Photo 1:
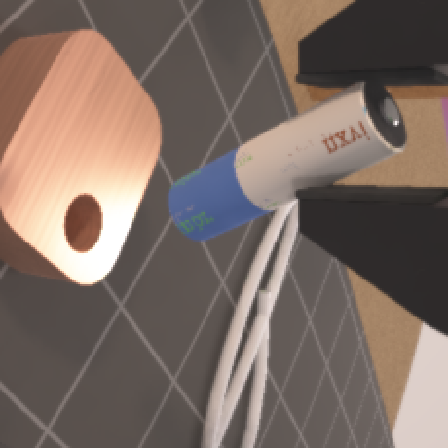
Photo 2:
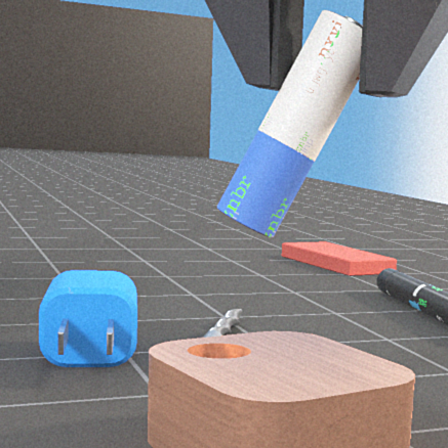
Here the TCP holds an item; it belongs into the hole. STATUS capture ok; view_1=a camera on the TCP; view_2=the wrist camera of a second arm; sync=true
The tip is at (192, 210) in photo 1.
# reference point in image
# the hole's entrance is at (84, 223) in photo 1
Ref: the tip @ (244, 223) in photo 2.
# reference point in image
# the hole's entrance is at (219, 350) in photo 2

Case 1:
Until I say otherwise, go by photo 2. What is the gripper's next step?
Swing the item's rear end 26° left, pivoting on its tip. Shift the item 4.8 mm left and 2.3 mm to the far side. Then push it straight in.
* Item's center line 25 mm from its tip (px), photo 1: (279, 167)
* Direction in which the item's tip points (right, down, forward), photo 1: [-0.64, 0.40, 0.66]
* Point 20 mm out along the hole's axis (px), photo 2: (222, 266)
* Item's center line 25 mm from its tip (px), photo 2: (297, 125)
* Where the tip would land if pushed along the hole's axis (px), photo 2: (239, 353)
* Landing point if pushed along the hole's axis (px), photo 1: (84, 201)
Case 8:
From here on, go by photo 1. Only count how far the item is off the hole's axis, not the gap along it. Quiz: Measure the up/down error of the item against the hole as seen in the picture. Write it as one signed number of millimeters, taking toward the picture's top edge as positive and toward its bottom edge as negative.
+5.2 mm
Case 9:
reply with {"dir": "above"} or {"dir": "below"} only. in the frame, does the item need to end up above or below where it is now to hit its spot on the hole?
{"dir": "below"}
